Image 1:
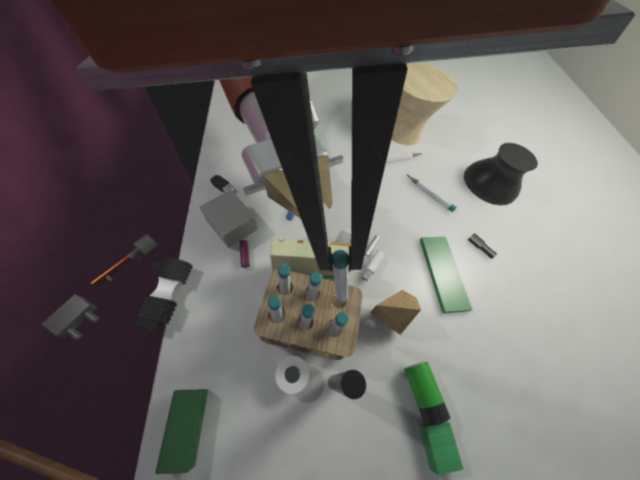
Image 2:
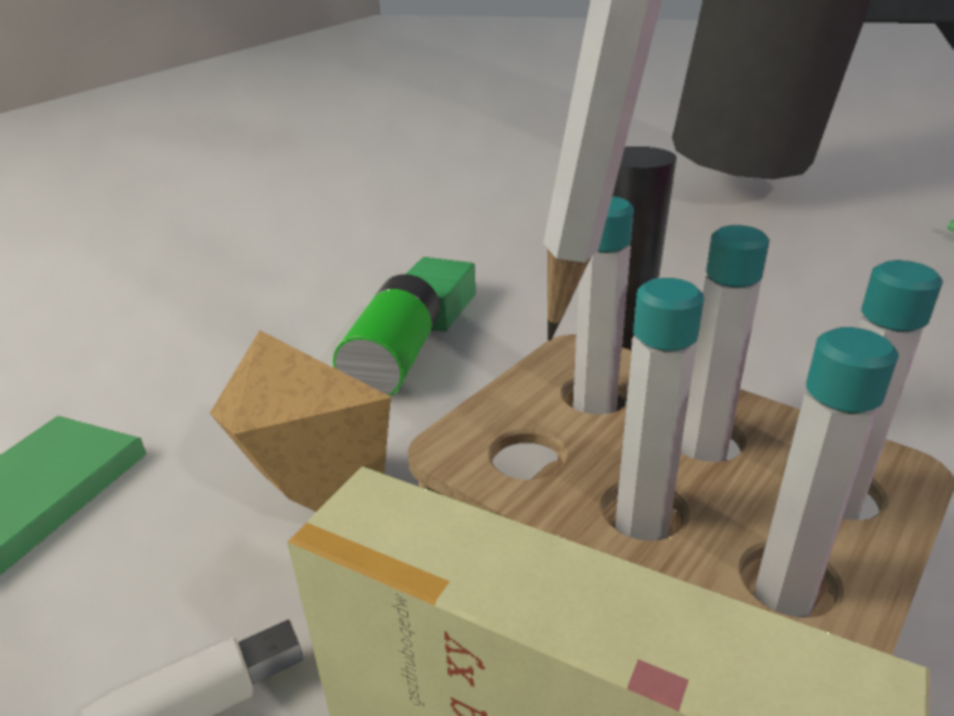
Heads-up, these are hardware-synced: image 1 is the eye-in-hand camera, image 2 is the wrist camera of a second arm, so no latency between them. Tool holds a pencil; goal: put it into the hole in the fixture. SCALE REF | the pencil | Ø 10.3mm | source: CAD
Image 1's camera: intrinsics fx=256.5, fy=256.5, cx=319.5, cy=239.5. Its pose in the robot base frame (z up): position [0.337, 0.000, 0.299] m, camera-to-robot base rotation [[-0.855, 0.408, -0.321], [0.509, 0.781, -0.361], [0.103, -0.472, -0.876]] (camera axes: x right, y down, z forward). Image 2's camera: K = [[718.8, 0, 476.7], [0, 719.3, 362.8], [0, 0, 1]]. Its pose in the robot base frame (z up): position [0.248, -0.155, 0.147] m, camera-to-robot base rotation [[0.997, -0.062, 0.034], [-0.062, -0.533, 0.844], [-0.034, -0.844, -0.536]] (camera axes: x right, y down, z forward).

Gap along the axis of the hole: 23 mm

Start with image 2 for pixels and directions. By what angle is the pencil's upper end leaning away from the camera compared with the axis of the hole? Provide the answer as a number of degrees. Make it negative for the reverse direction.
-9

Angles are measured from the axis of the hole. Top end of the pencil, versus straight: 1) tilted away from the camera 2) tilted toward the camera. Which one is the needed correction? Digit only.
1
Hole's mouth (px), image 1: (338, 300)
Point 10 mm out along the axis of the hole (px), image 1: (340, 297)

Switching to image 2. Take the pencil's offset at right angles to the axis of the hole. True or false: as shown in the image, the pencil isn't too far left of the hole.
True
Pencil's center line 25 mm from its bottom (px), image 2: (572, 236)
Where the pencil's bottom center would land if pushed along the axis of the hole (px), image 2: (547, 425)

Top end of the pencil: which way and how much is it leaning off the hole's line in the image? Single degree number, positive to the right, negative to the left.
9°

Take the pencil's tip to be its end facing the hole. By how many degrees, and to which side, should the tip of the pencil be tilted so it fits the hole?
9° to the right
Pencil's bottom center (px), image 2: (549, 339)

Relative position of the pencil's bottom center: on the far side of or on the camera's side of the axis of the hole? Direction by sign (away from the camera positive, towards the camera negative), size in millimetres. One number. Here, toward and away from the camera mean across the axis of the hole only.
10

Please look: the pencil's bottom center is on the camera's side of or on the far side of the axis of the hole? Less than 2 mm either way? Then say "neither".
Far side
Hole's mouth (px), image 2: (527, 452)
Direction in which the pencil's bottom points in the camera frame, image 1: [0.10, 0.54, 0.84]
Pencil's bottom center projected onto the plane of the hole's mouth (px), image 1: (338, 310)
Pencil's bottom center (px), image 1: (343, 305)
